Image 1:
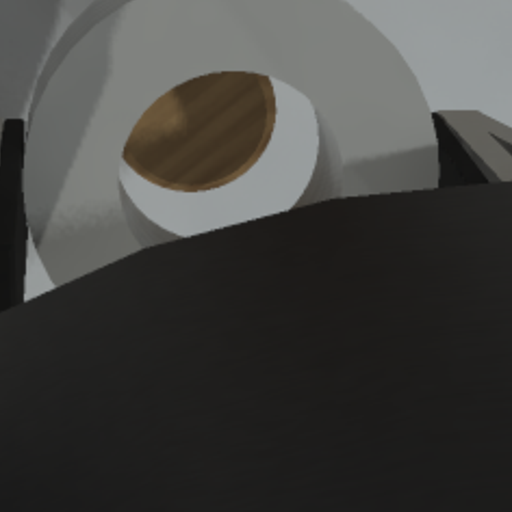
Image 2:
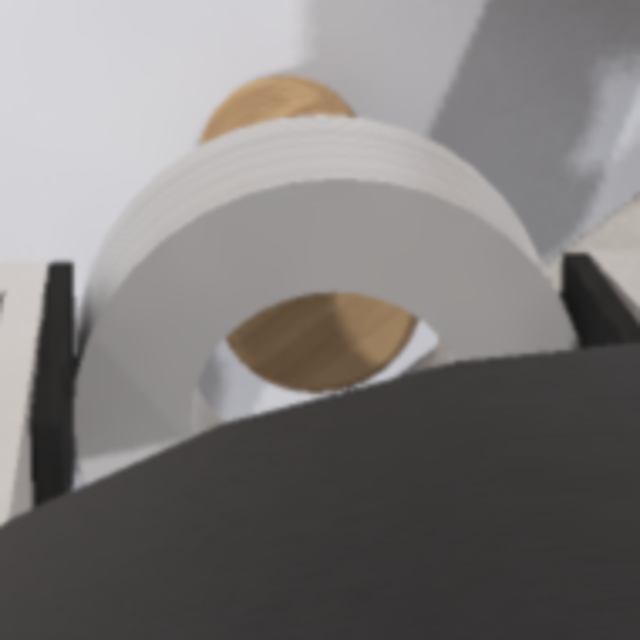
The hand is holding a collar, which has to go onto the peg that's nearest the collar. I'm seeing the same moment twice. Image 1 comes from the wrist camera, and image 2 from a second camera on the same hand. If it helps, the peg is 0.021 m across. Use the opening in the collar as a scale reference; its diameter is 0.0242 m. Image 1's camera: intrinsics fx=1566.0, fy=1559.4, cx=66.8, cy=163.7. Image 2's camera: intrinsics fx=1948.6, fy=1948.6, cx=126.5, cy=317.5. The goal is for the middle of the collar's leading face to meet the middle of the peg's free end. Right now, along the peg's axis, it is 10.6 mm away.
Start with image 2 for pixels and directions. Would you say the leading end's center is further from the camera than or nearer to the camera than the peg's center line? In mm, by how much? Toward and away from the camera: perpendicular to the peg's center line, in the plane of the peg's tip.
Nearer, 1 mm
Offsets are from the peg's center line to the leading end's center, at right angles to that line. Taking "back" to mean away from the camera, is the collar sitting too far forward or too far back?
too far forward
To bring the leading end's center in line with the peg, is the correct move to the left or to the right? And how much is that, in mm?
Right, 2 mm
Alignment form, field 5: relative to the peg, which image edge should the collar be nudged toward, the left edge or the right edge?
Right edge
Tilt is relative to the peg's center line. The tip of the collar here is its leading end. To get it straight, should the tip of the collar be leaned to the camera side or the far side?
Lean it 3° to the far side.
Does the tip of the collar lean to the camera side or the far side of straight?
It leans to the camera side, by 3°.
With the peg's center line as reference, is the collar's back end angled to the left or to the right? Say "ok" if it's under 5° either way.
ok
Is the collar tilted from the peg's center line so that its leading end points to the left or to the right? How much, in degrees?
Right, 1°
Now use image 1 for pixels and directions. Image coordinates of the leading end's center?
x=216, y=143
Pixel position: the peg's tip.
x=193, y=115
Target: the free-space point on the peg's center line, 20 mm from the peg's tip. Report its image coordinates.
x=206, y=163
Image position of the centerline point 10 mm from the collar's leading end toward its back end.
x=224, y=164
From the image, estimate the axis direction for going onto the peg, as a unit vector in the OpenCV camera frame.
[0.00, -0.30, 0.95]
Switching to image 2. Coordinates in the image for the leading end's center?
x=311, y=338
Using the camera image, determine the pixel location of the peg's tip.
x=321, y=303
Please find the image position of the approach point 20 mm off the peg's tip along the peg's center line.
x=341, y=381
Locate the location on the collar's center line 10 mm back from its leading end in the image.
x=321, y=384
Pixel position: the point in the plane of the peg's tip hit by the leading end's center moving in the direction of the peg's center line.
x=302, y=298
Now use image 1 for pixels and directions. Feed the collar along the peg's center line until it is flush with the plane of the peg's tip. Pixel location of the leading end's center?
x=208, y=119
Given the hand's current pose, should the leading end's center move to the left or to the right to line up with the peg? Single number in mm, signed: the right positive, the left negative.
-2
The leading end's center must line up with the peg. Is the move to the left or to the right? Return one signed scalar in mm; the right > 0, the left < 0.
-2
